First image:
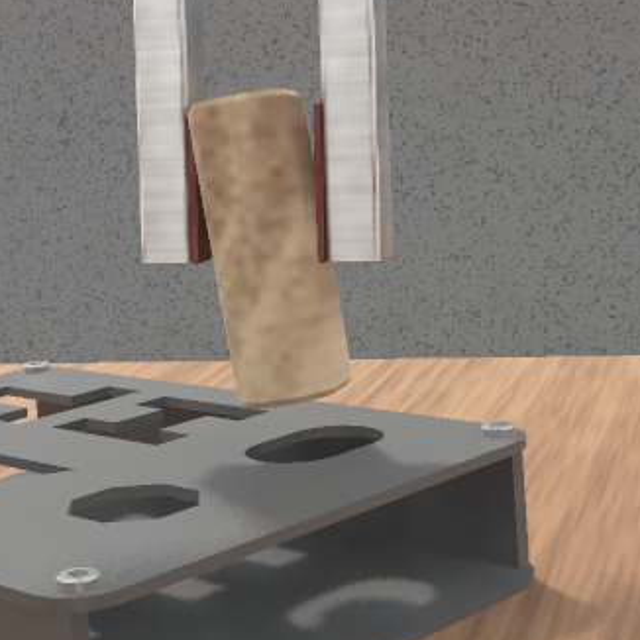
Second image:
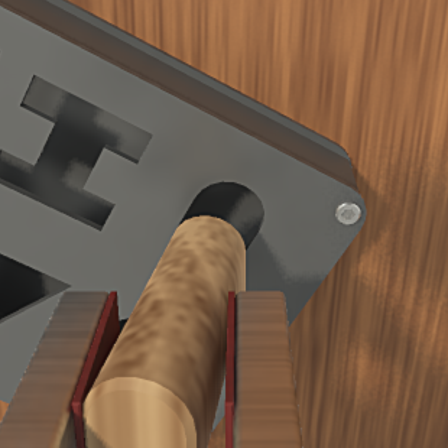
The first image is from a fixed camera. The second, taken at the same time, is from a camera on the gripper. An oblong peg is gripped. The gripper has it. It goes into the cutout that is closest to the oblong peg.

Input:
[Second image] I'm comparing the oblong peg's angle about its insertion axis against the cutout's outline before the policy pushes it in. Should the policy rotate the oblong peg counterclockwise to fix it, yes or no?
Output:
No.

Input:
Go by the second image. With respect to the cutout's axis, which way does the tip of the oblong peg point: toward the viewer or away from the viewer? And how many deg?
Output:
away, 3°

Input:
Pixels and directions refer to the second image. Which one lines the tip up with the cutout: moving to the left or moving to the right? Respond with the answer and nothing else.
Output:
right

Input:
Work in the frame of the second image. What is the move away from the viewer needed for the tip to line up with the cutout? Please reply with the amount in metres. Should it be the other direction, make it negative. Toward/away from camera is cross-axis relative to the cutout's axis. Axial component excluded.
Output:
-0.004

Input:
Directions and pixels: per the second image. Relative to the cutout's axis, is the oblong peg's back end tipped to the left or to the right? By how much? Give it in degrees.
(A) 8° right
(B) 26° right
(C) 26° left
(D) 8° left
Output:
D
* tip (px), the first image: (297, 395)
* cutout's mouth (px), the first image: (315, 443)
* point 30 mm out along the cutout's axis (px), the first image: (302, 268)
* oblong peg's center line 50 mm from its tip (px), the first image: (245, 102)
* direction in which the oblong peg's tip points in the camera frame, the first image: [0.18, 0.98, -0.03]
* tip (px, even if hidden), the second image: (209, 266)
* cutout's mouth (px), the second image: (217, 229)
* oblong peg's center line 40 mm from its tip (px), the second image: (158, 401)
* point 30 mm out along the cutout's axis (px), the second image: (207, 316)
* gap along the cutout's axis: 0.009 m
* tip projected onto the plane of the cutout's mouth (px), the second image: (212, 243)
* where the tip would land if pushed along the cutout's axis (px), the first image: (301, 449)

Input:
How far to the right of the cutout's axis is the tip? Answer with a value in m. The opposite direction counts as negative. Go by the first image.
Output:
-0.002

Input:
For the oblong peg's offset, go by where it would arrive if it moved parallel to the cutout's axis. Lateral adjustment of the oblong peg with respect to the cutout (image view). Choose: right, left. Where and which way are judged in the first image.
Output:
Right
